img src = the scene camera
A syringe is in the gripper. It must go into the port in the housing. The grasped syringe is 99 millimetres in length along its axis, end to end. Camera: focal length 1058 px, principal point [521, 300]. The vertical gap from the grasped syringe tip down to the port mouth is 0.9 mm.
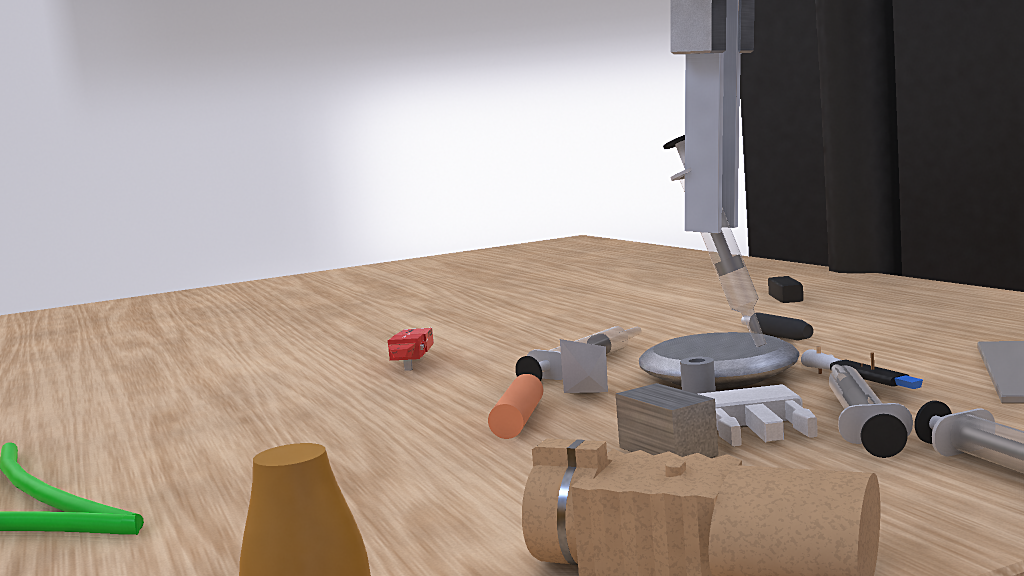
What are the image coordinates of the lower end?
[761, 345]
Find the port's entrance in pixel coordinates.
[696, 360]
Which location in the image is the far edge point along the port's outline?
[696, 358]
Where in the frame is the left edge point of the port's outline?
[688, 360]
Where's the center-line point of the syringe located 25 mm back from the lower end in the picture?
[740, 292]
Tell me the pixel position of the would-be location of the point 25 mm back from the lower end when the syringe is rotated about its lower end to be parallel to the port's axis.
[758, 289]
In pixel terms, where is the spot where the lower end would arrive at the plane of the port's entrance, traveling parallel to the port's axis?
[761, 347]
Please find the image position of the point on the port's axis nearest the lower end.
[696, 358]
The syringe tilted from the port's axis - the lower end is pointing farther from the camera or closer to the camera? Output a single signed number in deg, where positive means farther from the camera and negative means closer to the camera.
-9
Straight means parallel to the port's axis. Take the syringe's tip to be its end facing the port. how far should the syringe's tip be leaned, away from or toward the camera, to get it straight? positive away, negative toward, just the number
+9°
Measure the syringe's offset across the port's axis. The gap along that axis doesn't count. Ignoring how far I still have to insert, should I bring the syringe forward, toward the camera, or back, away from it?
I should bring it forward.
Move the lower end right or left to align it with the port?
Left
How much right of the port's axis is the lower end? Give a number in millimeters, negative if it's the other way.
28.0
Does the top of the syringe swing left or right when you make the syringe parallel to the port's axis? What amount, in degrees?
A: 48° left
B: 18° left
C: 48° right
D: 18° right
D
